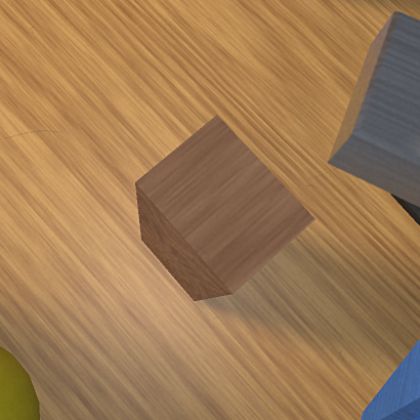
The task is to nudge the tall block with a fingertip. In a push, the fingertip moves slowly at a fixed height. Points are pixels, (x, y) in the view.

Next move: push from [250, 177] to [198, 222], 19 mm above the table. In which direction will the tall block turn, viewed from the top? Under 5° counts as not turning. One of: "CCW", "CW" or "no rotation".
CCW
